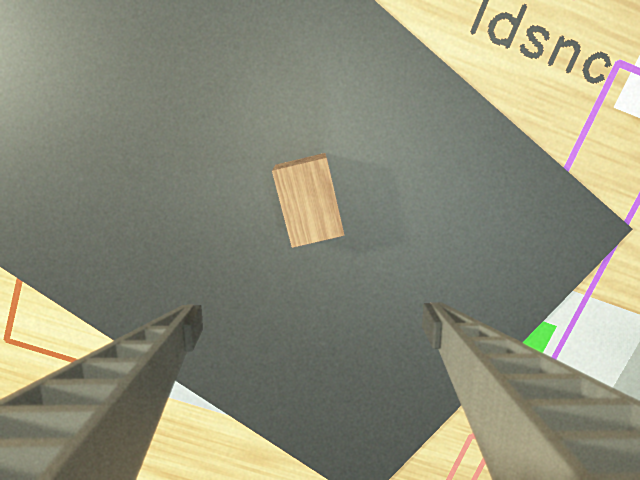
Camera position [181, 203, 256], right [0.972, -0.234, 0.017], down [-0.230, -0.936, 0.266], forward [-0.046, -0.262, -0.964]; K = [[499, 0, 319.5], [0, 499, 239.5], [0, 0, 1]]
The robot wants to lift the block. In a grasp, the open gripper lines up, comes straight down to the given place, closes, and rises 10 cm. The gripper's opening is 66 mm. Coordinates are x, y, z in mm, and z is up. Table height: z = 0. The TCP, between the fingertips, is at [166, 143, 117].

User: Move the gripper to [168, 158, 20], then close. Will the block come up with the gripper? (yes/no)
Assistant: yes

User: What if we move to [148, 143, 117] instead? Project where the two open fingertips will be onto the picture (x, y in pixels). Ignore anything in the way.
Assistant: [144, 330] and [363, 328]

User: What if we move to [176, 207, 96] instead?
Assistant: [185, 93] and [400, 92]
